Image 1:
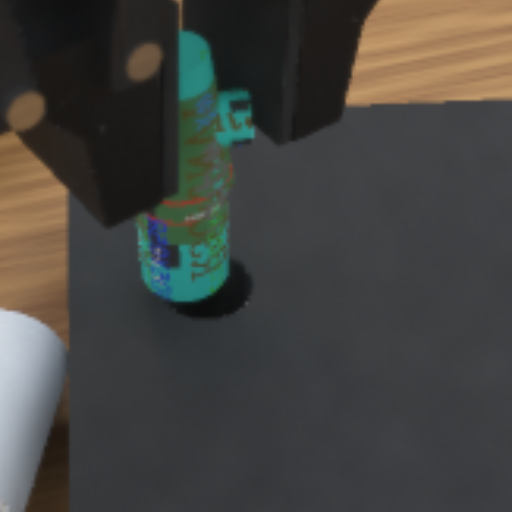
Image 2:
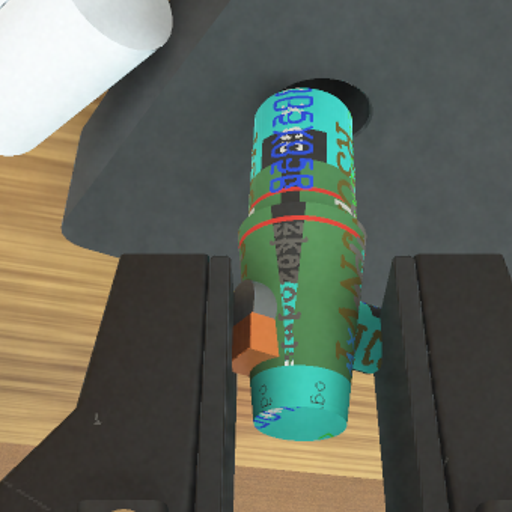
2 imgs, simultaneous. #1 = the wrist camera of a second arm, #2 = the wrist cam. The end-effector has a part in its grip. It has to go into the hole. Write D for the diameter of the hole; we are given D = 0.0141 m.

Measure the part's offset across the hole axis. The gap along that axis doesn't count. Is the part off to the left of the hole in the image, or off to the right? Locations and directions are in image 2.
It's off to the left.
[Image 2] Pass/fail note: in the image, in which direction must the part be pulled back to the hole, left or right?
Right
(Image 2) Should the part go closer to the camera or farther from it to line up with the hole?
Farther
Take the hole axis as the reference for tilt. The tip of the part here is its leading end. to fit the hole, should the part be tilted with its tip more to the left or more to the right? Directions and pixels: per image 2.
left
